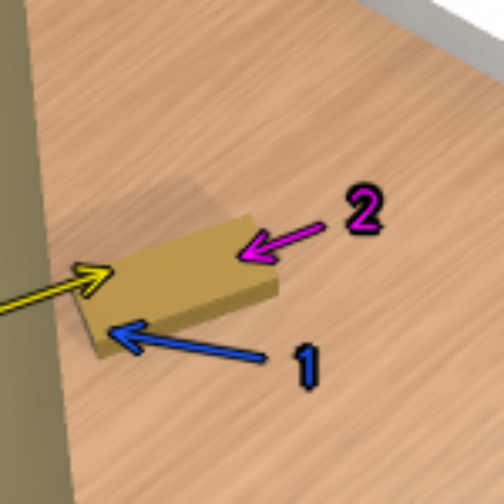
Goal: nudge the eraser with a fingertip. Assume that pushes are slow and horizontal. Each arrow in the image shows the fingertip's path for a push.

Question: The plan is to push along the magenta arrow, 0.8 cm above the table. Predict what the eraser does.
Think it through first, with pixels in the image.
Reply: The push goes from [321, 226] to [243, 256].
In the image, it goes mostly left.
The center of mass is at [174, 286].
The push's line passes through the center of mass.
Pushing left, through the center of mass, slides it with almost no turn.
Answer: It slides along with almost no turn.
